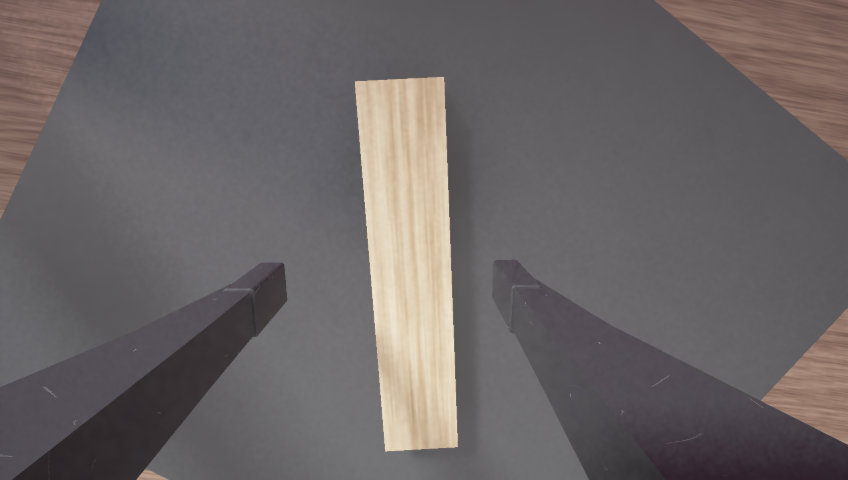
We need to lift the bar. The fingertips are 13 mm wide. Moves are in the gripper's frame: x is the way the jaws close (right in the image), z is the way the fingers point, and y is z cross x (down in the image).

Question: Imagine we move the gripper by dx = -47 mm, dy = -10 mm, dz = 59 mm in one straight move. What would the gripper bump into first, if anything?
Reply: The bar

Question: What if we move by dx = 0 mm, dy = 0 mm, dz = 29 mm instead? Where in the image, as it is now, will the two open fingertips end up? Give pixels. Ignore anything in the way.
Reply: [306, 261] and [480, 259]

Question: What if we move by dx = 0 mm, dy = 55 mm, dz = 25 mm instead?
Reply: [312, 378] and [478, 375]

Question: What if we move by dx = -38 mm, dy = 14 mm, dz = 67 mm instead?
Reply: [255, 267] and [398, 266]

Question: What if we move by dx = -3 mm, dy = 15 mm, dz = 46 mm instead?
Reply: [312, 280] and [468, 278]
